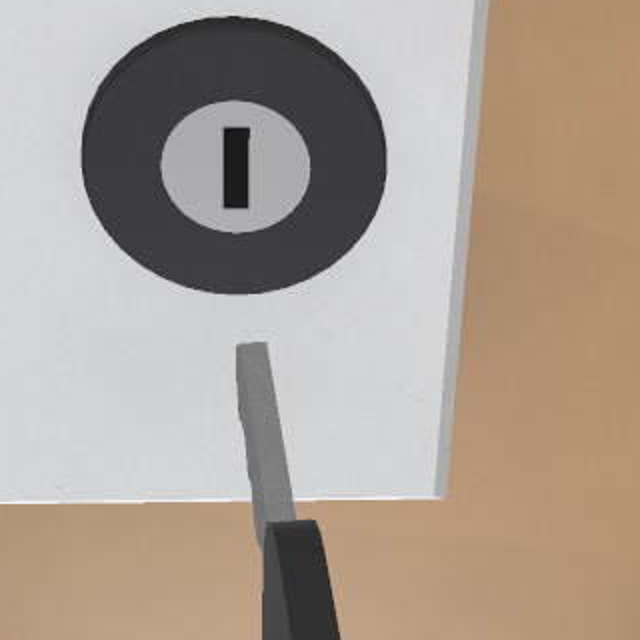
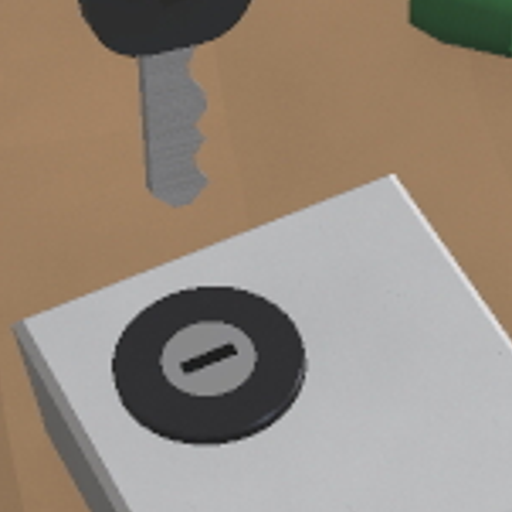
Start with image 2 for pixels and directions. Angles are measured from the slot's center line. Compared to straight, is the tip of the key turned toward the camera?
Yes
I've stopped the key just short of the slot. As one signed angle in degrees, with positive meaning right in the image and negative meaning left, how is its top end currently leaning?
7°
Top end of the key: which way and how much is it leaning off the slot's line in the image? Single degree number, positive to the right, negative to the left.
7°
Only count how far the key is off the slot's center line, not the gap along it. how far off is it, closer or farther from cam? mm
farther, 0.9 mm
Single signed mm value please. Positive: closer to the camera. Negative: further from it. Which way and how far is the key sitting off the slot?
-0.9
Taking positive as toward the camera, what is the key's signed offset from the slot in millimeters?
-0.9 mm
